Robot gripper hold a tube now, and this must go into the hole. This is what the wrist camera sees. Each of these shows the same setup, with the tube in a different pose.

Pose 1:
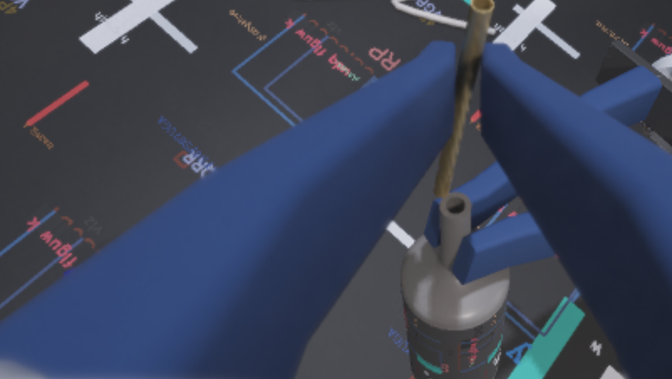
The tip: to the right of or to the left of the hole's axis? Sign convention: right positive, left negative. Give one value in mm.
-4.0
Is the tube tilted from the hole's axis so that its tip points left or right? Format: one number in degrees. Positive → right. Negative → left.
-7
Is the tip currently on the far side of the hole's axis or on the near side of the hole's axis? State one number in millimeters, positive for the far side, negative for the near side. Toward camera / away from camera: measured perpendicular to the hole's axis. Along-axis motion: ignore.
4.6
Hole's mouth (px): [455, 205]

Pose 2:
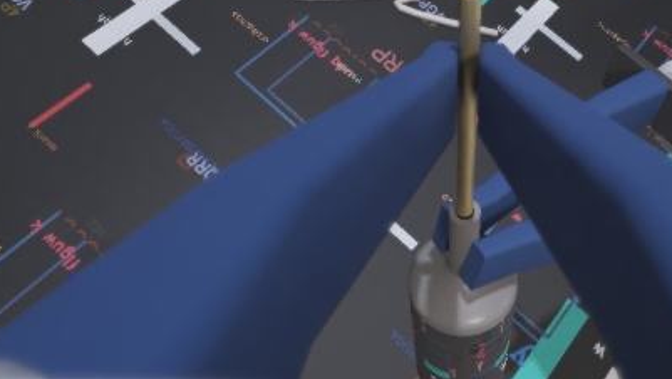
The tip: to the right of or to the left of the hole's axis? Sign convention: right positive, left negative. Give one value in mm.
0.0
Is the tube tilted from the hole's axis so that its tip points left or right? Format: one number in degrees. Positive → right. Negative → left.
0
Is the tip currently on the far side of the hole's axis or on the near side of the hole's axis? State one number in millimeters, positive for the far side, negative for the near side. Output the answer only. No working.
0.0
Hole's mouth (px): [464, 211]
